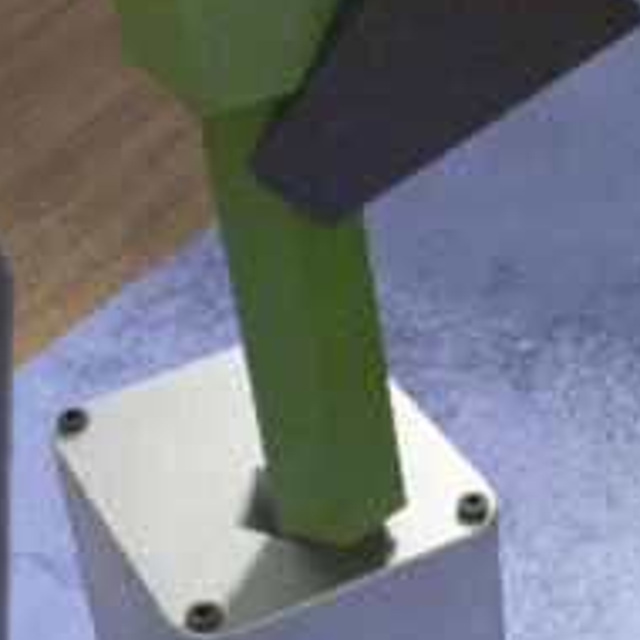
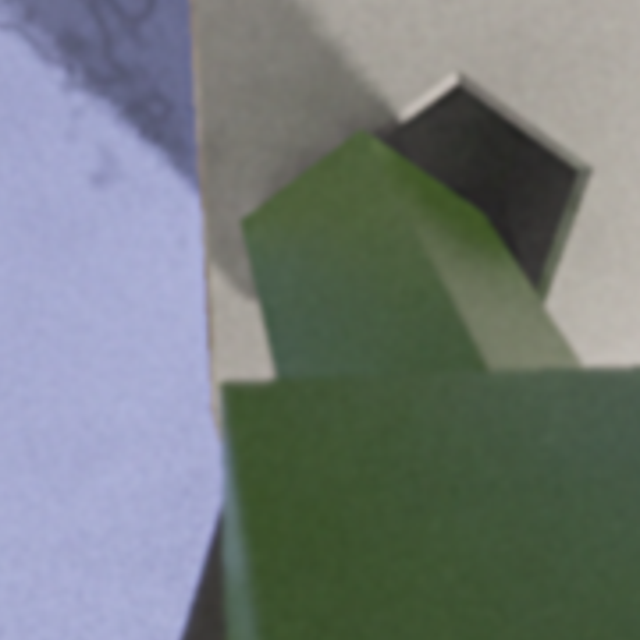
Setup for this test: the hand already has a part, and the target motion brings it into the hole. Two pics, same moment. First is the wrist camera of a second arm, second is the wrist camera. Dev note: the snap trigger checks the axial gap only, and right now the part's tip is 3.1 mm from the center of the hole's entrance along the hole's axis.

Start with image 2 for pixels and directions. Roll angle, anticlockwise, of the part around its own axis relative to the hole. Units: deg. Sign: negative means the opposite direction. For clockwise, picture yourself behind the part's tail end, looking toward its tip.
-1
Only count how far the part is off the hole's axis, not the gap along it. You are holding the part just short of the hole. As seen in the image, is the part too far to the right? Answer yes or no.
No
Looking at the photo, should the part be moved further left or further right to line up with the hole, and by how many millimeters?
Further right, 8.6 mm
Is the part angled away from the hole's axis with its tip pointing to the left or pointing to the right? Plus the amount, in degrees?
Left, 7°
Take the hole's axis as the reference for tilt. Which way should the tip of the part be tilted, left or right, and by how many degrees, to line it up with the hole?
Right, 7 degrees
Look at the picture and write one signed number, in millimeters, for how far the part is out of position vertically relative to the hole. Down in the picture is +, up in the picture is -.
+3.0 mm
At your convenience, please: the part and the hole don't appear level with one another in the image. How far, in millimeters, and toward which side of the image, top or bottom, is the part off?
Toward the bottom, 3.0 mm
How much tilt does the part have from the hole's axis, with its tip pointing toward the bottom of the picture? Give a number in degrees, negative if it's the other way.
0
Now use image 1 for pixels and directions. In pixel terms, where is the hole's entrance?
(304, 498)
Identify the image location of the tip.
(340, 507)
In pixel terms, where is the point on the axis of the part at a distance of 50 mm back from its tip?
(294, 237)
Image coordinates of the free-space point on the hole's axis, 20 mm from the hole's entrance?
(291, 405)
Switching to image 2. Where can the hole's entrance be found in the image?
(457, 213)
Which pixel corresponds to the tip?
(361, 255)
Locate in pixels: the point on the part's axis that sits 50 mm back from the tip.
(445, 453)
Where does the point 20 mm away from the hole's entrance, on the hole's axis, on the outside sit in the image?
(465, 274)
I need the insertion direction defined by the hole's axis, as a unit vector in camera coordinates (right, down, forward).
[0.00, -0.41, 0.91]
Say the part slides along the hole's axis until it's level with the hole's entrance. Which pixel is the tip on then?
(362, 246)
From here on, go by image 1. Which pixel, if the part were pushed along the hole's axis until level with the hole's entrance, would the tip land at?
(342, 521)
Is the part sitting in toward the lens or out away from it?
in
